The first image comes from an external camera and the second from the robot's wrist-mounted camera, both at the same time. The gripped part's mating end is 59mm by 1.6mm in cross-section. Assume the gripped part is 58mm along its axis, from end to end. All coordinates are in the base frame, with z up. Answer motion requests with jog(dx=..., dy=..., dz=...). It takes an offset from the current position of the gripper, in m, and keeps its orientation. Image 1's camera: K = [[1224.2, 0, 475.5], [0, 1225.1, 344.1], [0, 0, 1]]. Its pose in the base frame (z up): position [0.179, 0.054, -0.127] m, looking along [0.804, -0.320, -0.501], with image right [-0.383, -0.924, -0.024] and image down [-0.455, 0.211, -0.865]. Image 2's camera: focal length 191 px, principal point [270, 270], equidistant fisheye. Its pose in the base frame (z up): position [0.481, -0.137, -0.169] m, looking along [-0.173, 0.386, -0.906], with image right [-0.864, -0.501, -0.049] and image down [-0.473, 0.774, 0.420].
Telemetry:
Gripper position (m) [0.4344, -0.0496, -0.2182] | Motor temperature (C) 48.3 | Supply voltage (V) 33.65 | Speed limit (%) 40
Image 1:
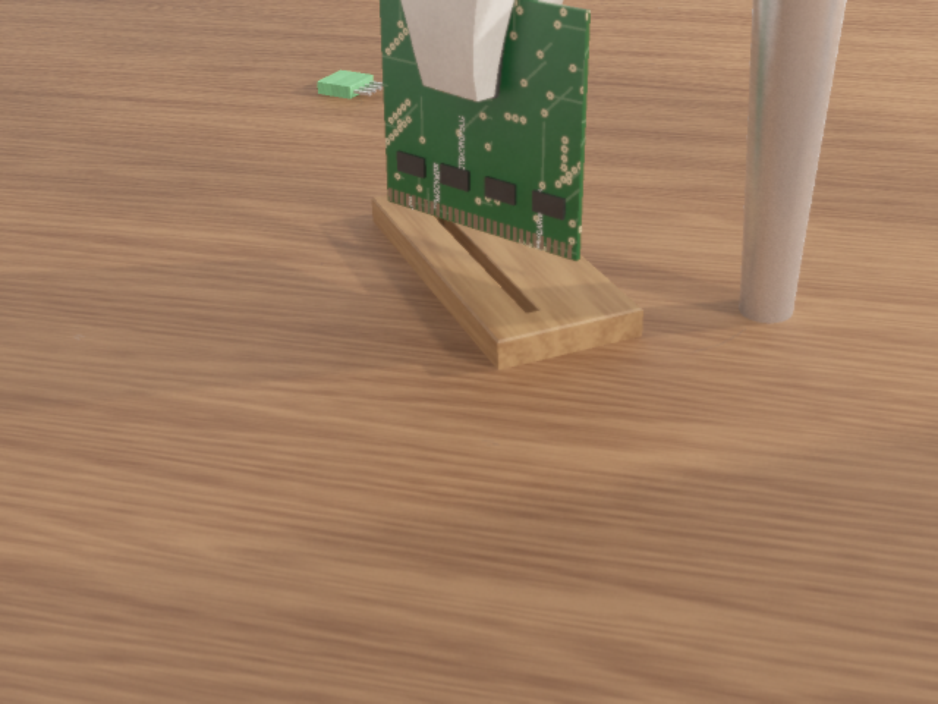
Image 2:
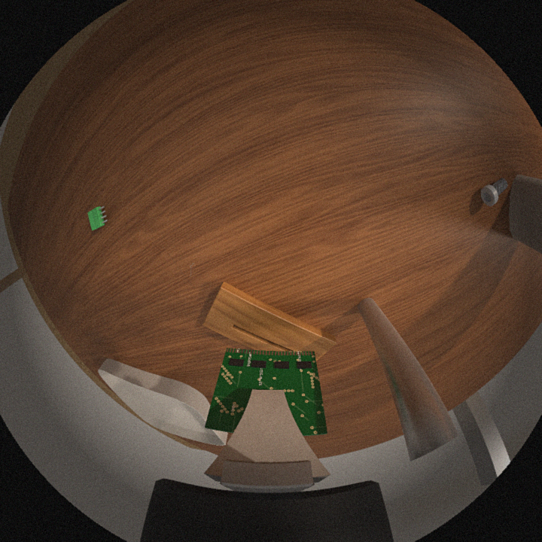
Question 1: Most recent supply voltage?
33.65 V
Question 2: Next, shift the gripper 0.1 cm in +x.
jog(dx=0.0010, dy=0.0000, dz=0.0000)
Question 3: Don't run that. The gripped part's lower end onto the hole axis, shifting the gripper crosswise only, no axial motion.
jog(dx=-0.0014, dy=0.0000, dz=0.0000)
